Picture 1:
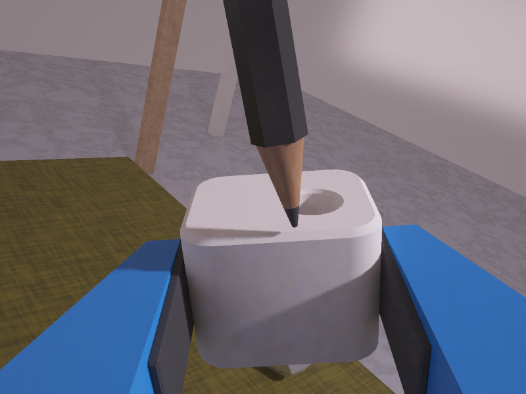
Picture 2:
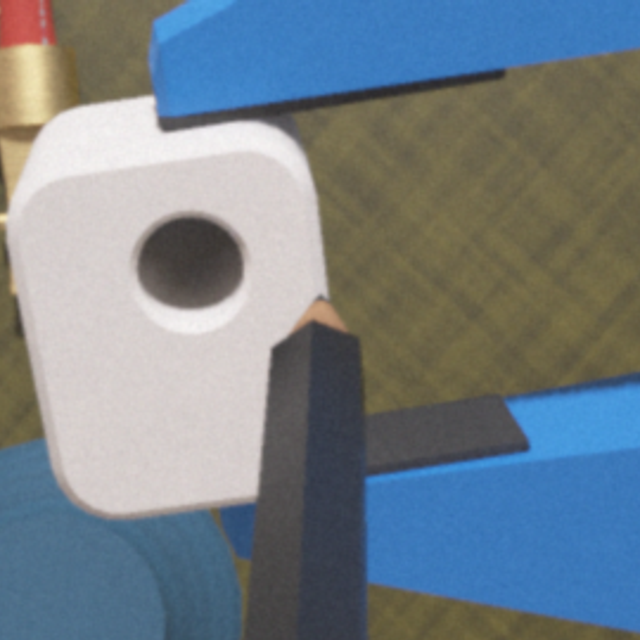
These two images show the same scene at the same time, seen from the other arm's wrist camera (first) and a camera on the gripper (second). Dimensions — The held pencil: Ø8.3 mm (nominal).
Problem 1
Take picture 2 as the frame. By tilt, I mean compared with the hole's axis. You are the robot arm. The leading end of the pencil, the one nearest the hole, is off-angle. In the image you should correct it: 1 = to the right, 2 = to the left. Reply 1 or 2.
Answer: 2
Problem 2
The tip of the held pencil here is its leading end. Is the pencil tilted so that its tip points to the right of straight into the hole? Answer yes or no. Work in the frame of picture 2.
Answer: yes
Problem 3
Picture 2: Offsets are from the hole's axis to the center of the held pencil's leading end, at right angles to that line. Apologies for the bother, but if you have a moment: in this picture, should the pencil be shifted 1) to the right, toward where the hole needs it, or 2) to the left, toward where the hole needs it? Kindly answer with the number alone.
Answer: 2
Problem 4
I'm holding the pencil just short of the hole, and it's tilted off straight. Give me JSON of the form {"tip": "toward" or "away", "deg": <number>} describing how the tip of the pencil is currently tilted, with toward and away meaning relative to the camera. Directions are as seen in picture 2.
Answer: {"tip": "toward", "deg": 7}
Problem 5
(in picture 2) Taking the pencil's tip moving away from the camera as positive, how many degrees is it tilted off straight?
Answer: -7°
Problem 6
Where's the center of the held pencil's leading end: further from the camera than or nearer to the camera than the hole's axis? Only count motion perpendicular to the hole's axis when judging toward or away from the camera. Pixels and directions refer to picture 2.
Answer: Further
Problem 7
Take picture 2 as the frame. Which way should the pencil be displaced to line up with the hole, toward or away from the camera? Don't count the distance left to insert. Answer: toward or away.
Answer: toward
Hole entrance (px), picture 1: [312, 201]
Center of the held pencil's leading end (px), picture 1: [294, 226]
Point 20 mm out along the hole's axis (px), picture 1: [308, 86]
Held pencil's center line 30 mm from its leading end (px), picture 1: [258, 21]
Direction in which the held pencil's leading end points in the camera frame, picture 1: [0.18, 0.93, 0.32]
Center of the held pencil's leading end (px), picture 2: [320, 298]
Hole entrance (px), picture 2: [190, 272]
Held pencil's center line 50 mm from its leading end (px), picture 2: [308, 607]
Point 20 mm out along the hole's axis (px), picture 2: [190, 341]
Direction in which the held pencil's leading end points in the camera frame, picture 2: [0.06, -0.58, 0.81]
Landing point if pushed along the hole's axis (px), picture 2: [320, 295]
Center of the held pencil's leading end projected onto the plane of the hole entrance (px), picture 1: [295, 232]
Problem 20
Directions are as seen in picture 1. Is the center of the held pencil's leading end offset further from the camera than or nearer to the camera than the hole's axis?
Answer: Nearer
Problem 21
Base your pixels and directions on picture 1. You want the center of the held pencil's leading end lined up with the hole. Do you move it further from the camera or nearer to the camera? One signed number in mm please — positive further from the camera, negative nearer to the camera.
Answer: 11.1
